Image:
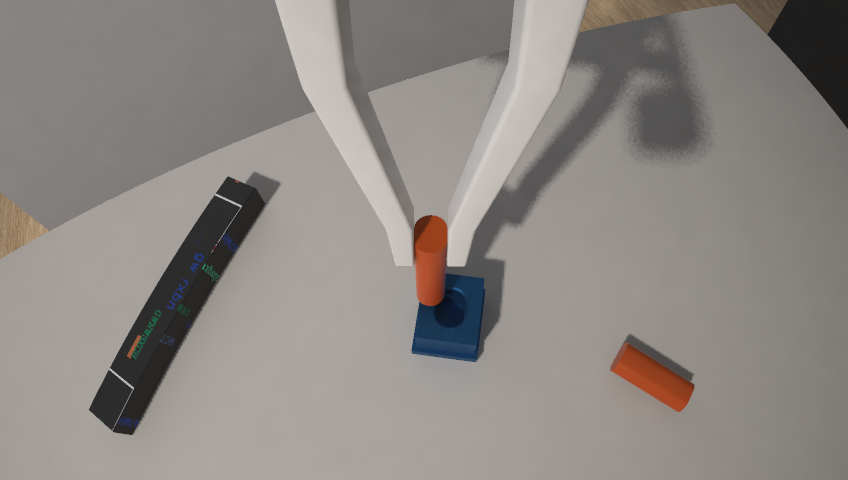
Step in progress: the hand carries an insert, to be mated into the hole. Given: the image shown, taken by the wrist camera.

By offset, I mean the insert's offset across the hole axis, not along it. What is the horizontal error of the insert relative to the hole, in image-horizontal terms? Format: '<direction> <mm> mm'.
left 9 mm
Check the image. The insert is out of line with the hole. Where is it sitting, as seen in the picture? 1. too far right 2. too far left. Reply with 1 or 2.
2
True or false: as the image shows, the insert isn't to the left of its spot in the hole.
False
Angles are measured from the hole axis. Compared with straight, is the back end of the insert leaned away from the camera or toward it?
Away from the camera
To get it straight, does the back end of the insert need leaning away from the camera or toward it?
Toward the camera
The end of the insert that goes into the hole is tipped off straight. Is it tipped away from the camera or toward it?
toward
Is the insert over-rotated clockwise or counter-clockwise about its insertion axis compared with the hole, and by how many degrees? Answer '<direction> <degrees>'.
counter-clockwise 8
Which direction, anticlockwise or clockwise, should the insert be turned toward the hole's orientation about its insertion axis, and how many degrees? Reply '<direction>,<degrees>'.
clockwise,8
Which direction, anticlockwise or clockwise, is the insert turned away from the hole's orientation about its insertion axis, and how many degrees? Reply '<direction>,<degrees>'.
anticlockwise,8
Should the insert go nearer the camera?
Yes
